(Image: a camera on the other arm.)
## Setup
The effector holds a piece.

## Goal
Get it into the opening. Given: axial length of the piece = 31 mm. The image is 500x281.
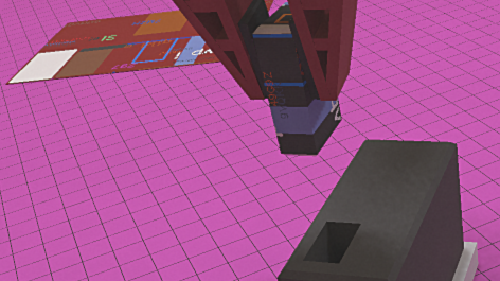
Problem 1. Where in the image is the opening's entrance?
x=332, y=241
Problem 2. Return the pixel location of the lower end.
x=312, y=139
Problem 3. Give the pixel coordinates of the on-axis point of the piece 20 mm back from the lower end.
x=297, y=61
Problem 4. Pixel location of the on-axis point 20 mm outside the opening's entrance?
x=319, y=178
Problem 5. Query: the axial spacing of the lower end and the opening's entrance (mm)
31.1
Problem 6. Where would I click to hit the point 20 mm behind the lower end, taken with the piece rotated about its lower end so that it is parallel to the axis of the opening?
x=297, y=61
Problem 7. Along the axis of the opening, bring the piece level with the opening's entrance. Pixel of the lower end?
x=333, y=241
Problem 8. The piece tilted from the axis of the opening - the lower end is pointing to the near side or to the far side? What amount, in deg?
0.2 degrees to the far side
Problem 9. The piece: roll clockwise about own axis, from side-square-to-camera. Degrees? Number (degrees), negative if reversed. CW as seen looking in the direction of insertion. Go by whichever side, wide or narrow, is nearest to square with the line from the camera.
+26.3
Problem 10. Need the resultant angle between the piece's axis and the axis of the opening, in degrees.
0.2
